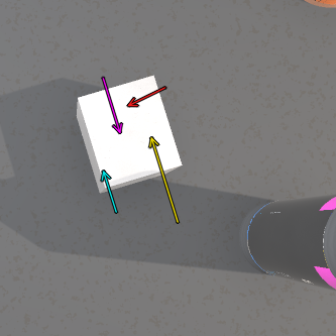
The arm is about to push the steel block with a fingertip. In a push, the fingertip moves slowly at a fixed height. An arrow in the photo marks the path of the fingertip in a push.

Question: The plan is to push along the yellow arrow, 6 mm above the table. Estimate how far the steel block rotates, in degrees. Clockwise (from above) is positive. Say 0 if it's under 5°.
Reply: -35
